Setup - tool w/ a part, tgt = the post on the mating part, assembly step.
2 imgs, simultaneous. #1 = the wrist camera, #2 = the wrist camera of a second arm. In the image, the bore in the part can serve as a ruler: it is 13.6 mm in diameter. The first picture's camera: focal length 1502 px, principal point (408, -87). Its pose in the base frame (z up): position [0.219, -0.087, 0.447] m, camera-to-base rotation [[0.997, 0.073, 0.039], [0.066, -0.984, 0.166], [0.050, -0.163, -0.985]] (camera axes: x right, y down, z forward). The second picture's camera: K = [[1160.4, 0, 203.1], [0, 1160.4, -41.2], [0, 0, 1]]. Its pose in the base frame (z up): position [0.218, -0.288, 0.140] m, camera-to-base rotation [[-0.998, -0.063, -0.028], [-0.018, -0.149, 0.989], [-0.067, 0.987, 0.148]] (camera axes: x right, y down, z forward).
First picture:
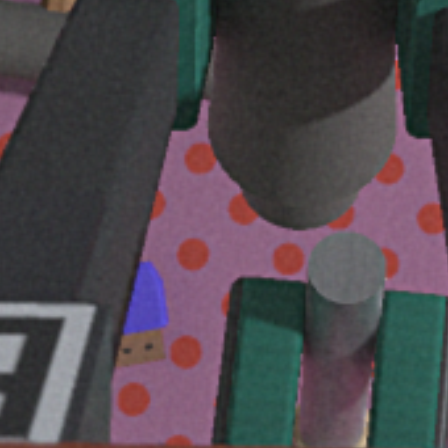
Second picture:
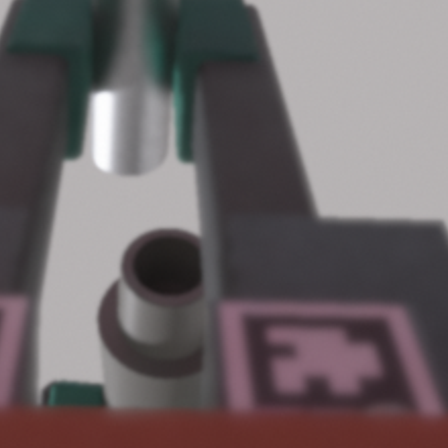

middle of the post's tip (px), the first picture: (347, 267)
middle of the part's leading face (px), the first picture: (300, 174)
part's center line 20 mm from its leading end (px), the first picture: (303, 104)
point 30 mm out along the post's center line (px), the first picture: (356, 172)
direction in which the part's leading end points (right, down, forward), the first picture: [-0.08, 0.61, 0.79]
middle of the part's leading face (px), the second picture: (169, 265)
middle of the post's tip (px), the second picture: (130, 146)
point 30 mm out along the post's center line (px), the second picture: (125, 257)
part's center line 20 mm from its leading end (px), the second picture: (164, 332)
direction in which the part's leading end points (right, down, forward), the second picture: [0.07, -0.80, -0.60]
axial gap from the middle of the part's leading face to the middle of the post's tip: 30 mm
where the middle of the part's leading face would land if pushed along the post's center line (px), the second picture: (178, 154)
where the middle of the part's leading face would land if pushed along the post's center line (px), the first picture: (296, 269)
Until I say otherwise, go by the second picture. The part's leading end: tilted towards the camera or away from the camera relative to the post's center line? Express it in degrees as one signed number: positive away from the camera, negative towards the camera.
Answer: 2
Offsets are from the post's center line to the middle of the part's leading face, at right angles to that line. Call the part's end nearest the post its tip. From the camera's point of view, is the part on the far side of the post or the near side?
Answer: The near side
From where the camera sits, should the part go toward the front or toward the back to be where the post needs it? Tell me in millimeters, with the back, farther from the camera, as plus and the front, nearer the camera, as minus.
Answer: +1 mm
